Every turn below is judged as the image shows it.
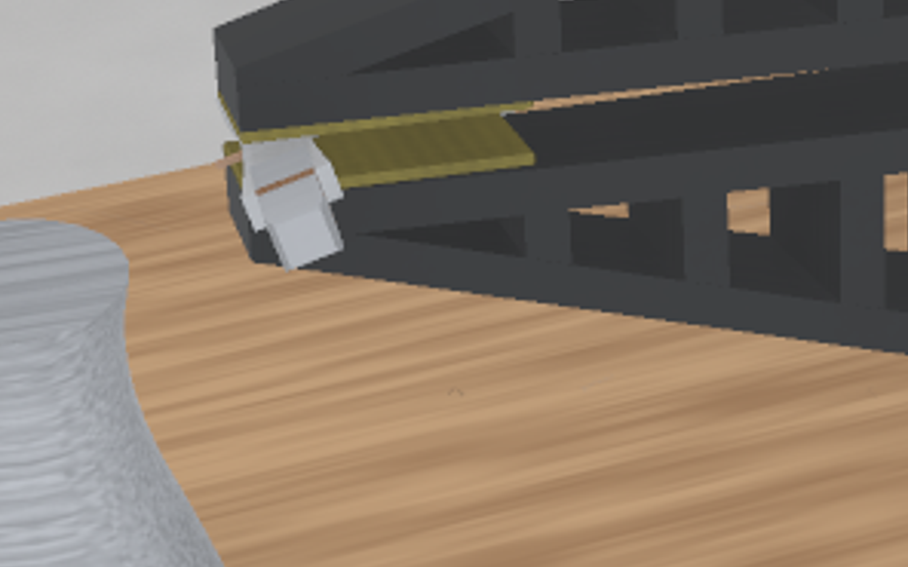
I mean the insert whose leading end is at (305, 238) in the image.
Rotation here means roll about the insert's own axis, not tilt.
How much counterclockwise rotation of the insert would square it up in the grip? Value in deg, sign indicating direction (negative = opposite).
-17
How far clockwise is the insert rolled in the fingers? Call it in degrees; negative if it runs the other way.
-17
